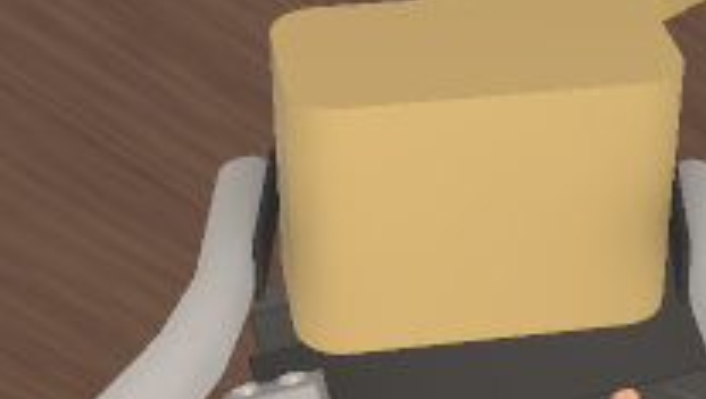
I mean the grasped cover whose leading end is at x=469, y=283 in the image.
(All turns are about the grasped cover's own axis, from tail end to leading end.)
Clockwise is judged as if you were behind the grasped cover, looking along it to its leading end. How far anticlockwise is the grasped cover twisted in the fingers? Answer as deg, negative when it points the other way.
11.4
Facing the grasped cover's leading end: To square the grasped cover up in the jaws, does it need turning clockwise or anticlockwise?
anticlockwise
